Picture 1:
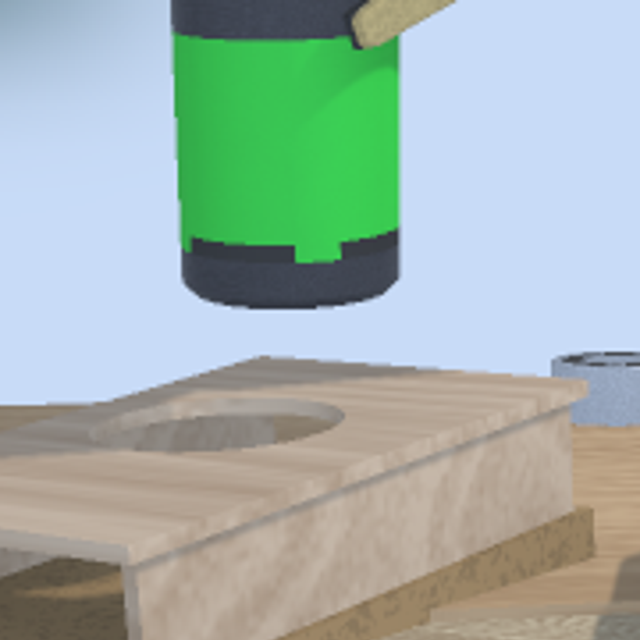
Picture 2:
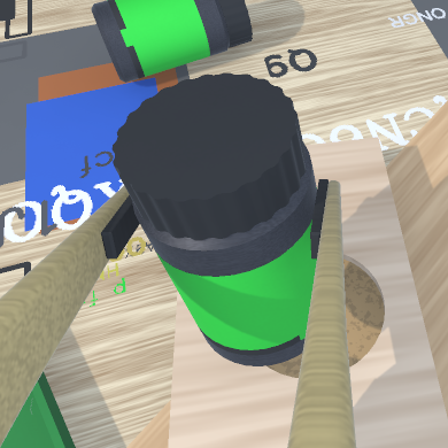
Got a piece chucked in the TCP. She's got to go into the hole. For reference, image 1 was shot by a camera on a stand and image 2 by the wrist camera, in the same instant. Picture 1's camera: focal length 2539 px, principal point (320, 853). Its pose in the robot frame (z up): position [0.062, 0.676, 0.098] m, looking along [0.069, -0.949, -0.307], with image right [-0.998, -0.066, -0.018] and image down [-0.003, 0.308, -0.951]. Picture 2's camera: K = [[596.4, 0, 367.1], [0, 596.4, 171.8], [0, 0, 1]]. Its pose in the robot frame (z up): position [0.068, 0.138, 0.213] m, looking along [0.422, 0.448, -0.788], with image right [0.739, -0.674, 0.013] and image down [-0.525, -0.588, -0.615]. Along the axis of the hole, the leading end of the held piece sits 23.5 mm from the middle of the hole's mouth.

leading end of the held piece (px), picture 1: (291, 288)
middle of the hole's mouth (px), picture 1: (216, 423)
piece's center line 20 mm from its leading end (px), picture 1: (289, 175)
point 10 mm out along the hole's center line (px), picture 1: (212, 369)
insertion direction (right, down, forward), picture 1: [0.06, 0.93, 0.36]
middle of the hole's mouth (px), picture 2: (313, 308)
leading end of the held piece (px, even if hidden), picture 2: (269, 303)
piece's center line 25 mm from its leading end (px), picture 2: (251, 253)
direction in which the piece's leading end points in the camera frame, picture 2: [0.07, 0.68, 0.73]
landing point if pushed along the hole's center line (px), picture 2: (278, 341)
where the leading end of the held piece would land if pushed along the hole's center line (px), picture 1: (300, 417)
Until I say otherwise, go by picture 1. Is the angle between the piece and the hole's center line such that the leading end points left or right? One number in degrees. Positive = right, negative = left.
-2
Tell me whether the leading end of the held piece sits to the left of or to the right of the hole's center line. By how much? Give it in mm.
15 mm right
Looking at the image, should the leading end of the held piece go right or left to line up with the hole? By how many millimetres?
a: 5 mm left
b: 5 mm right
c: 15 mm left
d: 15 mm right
c
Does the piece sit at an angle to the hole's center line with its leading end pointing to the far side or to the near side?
far side
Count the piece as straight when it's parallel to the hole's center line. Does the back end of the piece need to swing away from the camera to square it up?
Yes
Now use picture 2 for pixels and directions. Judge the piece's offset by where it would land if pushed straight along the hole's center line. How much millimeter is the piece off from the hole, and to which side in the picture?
13 mm to the left
